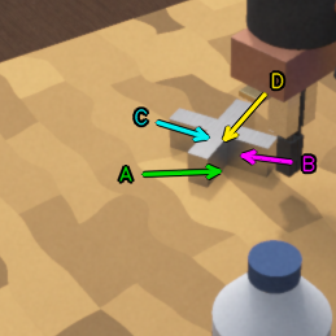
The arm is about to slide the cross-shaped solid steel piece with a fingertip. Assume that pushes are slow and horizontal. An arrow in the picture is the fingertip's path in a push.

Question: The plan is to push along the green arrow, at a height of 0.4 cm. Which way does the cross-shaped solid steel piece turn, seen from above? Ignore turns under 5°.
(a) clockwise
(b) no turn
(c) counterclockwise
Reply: c

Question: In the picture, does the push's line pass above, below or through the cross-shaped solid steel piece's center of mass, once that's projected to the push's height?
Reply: Below it
